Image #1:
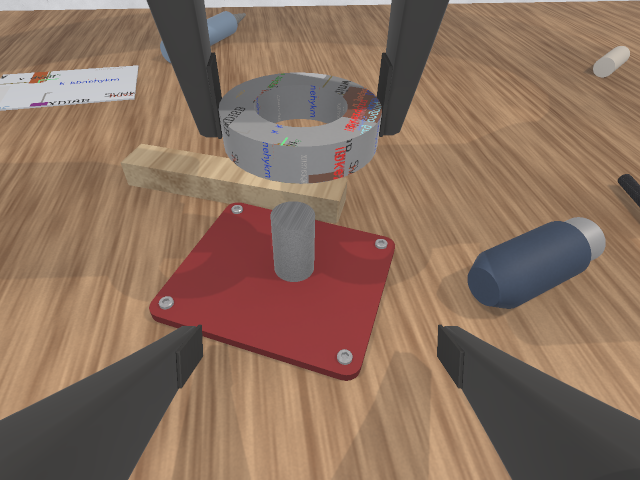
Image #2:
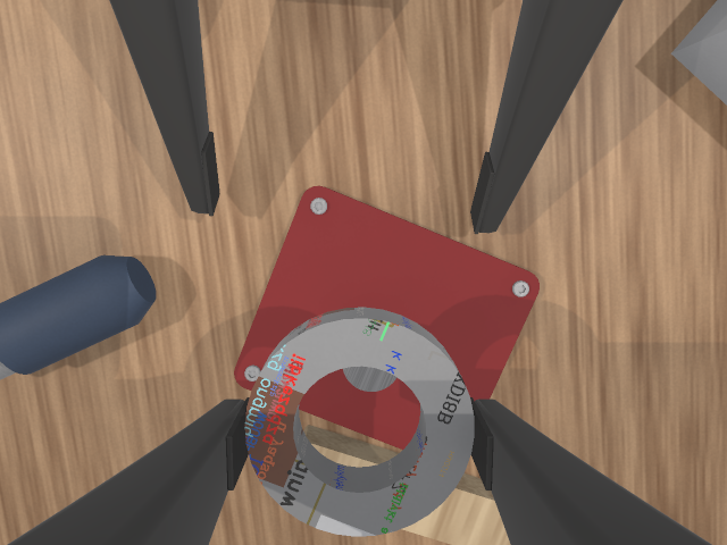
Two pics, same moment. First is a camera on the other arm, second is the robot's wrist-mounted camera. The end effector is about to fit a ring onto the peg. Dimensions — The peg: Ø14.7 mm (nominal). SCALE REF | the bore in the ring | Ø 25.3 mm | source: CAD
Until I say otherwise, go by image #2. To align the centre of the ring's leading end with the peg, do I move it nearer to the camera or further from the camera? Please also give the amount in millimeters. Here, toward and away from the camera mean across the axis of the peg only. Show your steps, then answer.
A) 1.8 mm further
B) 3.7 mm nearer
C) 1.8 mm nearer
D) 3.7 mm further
Image #2: leading end at (359, 409), peg at (371, 363)
Image #1: leading end at (301, 139), peg at (292, 215)
Let g be the gap along the axis, d the offset away from image #2's camera, and s the offset to the right in image #2
s ≈ -3.0 mm
In image #2 it looks 9.3 mm out along the axis: 0.29 g + 0.96 d + 0.03 s = 9.3
In image #1 it looks 21.6 mm out along the axis: 0.77 g + 0.64 d - 0.02 s = 21.6
Solving: g = 26.5 mm, d = 1.8 mm
Answer: C

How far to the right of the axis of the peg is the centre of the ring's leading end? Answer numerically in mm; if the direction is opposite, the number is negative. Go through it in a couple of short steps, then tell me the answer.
Leading end at (359, 409), peg at (371, 363)
Gap along the axis ≈ 26.5 mm
Pushed straight on, it lands at (359, 371)
Its miss has a component of 12.0 px to the left
Scale that way ≈ 3.98 px/mm
Offset = 12.0 / 3.98 = 3.0 mm
Answer: -3.0

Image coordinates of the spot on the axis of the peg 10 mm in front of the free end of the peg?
(372, 376)

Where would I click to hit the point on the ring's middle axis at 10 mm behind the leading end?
(359, 429)

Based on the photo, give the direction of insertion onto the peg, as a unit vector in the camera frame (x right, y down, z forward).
[0.00, -0.15, 0.99]

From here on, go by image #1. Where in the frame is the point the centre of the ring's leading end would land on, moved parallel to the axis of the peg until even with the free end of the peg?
(301, 211)

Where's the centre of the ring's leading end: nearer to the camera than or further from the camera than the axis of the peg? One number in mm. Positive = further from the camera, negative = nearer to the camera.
2.0

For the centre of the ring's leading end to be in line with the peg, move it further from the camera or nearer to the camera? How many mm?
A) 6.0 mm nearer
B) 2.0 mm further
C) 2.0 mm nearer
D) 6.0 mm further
C
